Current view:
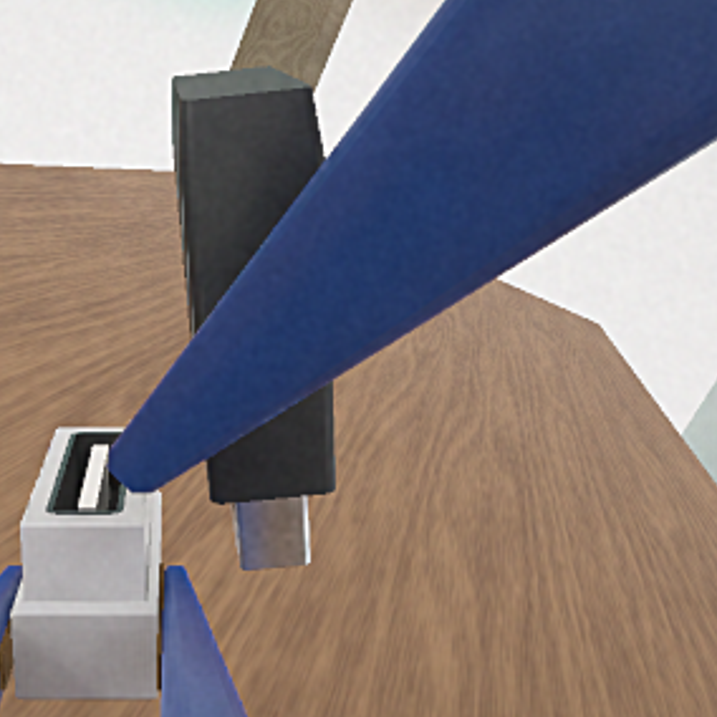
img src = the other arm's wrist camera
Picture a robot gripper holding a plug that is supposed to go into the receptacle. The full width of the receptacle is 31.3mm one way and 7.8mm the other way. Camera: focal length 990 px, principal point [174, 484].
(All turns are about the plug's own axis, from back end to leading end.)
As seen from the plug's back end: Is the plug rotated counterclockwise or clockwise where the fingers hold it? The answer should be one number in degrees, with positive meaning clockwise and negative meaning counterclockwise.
-22
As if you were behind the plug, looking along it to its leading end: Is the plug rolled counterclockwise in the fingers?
yes
